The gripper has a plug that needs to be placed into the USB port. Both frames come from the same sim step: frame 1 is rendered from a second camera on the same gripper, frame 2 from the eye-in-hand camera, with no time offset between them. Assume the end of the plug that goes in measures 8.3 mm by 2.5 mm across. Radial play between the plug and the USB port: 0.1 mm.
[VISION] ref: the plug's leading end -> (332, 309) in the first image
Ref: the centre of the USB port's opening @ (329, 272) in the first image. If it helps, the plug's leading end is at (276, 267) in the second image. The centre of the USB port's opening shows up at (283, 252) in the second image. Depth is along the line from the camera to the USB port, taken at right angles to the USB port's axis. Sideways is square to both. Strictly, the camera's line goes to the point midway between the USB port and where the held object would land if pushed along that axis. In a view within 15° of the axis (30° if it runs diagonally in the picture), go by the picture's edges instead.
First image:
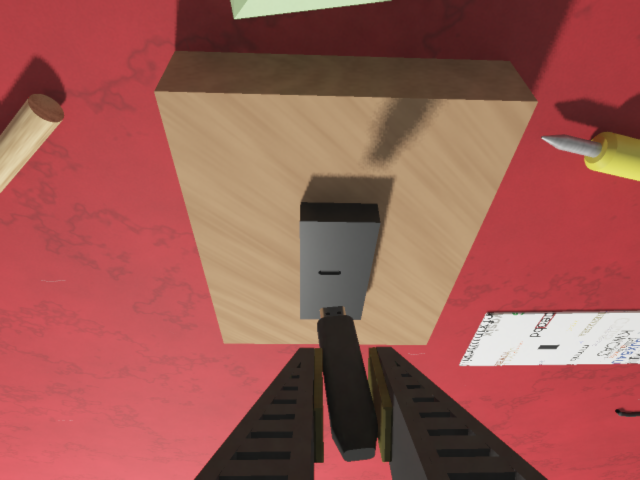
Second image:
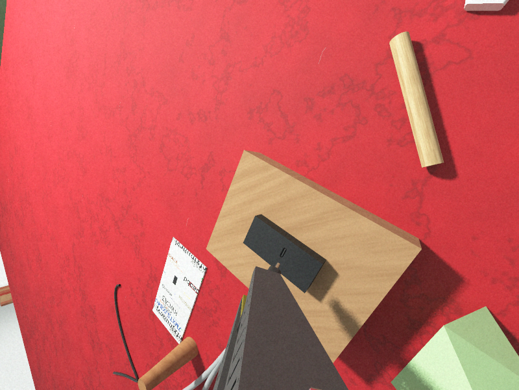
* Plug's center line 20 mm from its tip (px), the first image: (341, 356)
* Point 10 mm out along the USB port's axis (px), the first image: (330, 294)
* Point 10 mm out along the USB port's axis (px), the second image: (276, 256)
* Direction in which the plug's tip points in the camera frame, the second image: [0.38, -0.26, 0.89]
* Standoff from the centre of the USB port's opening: 19.9 mm
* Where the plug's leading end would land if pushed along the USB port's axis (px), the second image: (290, 257)
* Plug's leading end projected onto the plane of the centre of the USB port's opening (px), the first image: (330, 262)
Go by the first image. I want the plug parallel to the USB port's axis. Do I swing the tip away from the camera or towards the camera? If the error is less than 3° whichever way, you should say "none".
Towards
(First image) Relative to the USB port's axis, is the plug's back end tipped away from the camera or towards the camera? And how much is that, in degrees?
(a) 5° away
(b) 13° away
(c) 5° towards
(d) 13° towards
d
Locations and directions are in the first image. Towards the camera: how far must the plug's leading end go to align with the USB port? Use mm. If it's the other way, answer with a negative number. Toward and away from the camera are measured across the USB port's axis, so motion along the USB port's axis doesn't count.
-6.2
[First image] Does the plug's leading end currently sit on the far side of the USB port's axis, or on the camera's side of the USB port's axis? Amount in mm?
6.2 mm to the camera's side
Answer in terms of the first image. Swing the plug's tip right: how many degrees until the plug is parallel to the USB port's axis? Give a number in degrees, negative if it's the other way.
6
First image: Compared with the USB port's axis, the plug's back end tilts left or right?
Right
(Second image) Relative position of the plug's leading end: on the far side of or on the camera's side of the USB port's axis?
Camera's side
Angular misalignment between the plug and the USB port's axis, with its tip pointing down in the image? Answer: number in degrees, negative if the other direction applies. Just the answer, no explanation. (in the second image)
-15
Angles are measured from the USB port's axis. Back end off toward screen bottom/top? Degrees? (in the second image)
Toward screen bottom, 15°
